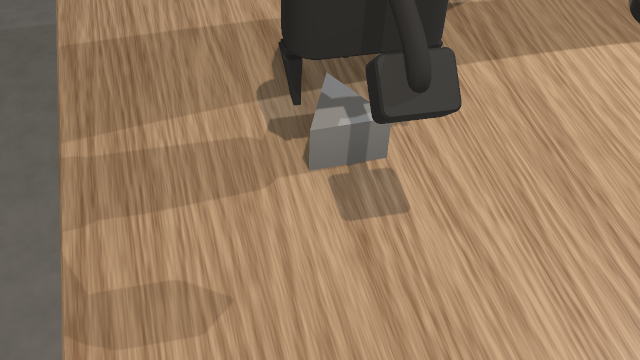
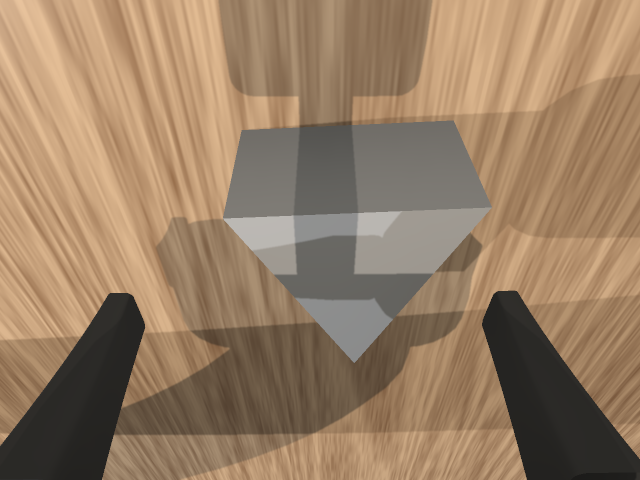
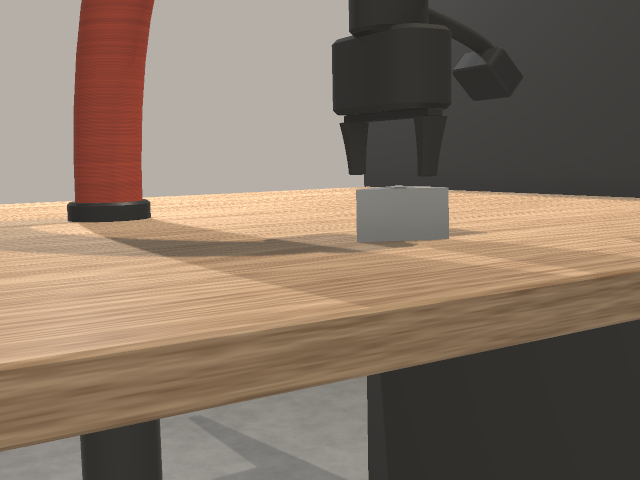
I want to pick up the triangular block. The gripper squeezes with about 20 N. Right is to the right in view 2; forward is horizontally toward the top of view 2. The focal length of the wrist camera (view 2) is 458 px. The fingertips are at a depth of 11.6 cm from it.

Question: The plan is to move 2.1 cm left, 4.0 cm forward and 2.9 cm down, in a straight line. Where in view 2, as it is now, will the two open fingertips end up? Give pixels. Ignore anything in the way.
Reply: (34, 106) and (407, 106)

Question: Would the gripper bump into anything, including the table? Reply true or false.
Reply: true

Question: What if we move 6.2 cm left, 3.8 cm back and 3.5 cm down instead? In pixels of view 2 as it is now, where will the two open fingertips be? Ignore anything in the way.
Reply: (21, 299) and (264, 297)

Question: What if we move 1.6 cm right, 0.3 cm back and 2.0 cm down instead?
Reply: (217, 259) and (522, 258)

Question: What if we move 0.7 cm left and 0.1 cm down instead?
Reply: (111, 306) and (458, 303)
